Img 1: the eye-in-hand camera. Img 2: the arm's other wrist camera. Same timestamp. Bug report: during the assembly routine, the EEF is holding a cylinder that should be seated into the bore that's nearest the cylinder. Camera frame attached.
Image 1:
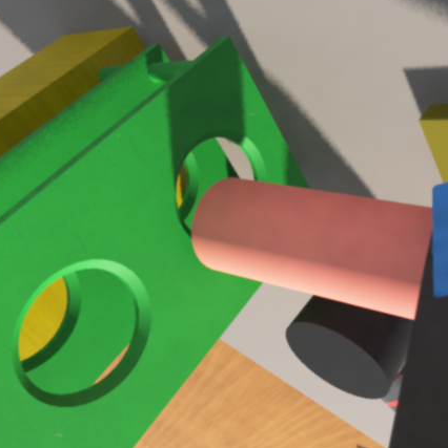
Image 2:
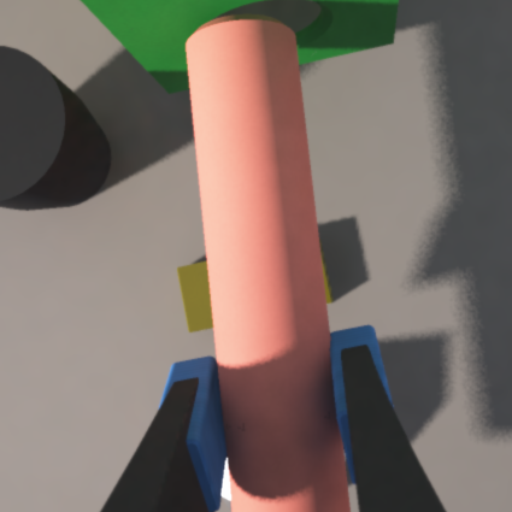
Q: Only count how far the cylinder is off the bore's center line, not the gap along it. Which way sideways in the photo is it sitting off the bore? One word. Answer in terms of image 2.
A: left
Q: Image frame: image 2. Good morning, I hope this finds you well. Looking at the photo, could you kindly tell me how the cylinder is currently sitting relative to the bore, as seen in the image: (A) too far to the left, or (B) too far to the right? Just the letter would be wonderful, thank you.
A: A
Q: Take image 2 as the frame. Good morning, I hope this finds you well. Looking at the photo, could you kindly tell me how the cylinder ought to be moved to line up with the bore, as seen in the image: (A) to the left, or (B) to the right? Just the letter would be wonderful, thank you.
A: B
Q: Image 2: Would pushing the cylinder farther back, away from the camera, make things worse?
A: No
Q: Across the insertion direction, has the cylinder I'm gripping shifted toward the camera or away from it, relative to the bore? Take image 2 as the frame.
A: It has shifted toward the camera.
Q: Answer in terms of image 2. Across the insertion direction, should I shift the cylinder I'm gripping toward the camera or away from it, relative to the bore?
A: I should shift it away from the camera.
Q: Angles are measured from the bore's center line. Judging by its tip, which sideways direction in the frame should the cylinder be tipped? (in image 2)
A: Left
